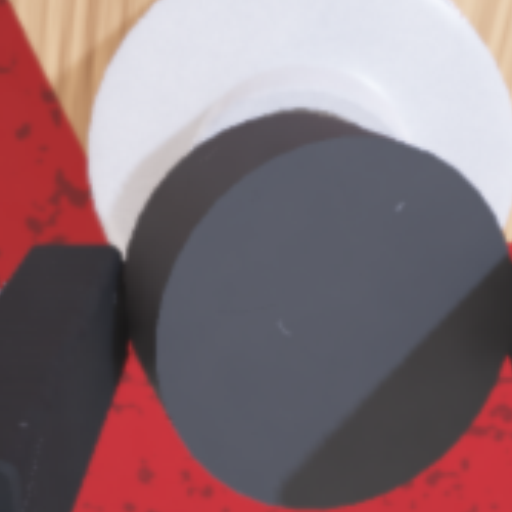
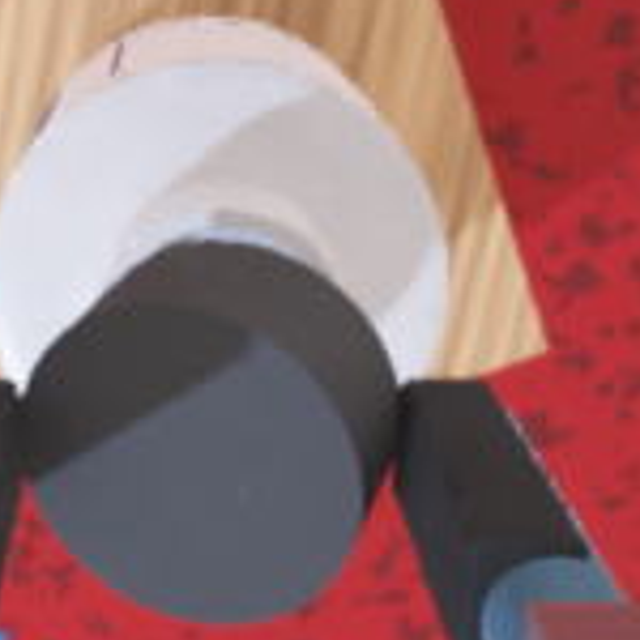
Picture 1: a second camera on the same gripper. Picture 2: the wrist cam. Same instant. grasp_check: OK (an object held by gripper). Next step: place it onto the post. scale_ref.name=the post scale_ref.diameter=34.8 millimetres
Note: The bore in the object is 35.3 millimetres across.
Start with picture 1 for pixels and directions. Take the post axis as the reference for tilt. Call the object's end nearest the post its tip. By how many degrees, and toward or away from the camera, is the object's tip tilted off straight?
9 degrees, away from the camera.
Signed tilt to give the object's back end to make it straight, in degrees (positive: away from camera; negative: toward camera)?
+9°
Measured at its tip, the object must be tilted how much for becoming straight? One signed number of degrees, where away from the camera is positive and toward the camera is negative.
-9°
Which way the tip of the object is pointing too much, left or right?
It points too much to the left.
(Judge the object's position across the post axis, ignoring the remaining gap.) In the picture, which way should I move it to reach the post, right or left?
right
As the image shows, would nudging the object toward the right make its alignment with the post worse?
No
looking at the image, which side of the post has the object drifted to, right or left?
left
